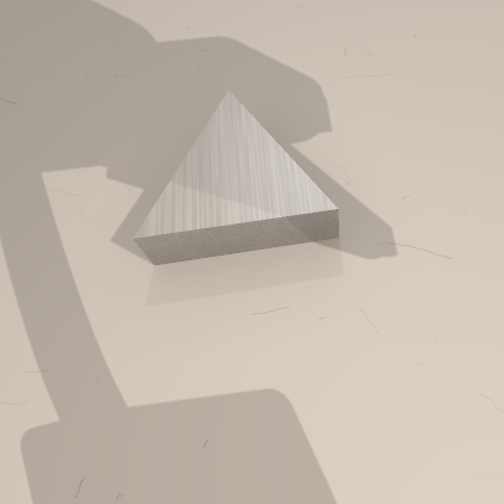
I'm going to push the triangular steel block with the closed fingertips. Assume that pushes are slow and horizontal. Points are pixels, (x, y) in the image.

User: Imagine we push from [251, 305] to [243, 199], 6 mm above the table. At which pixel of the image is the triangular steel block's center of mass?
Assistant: [239, 190]

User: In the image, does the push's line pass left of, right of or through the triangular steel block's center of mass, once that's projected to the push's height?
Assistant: Through it

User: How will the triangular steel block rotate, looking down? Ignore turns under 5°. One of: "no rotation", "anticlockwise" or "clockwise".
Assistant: no rotation
